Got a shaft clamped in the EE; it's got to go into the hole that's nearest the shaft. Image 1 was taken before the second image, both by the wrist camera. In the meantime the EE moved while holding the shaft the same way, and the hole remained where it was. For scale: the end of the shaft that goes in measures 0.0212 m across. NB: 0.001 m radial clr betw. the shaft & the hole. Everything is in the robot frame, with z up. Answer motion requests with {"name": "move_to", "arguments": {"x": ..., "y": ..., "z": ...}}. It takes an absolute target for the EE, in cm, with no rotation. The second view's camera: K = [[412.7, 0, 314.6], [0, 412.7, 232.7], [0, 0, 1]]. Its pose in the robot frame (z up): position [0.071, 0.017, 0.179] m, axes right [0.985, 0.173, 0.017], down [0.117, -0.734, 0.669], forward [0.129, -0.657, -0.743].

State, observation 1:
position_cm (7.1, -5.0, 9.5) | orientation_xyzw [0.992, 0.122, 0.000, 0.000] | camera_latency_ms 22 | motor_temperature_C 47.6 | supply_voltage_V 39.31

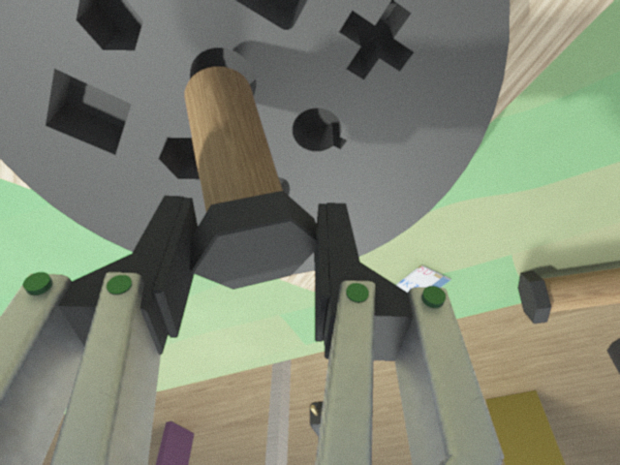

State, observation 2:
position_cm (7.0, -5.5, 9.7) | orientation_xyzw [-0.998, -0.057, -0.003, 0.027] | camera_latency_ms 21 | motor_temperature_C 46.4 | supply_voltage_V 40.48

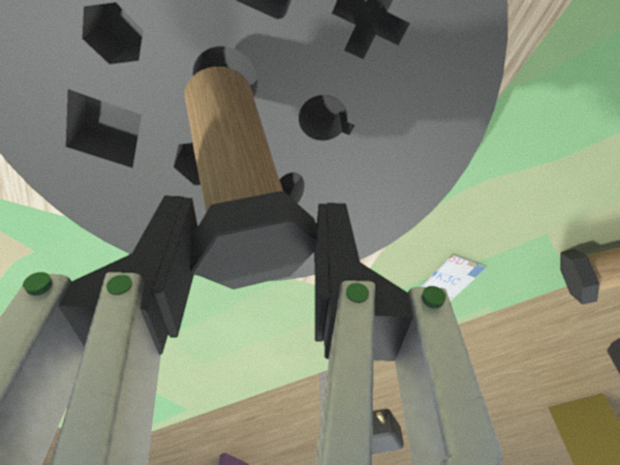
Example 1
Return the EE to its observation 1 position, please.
{"name": "move_to", "arguments": {"x": 7.1, "y": -5.0, "z": 9.5}}
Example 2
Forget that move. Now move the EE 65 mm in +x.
{"name": "move_to", "arguments": {"x": 13.5, "y": -5.5, "z": 9.7}}
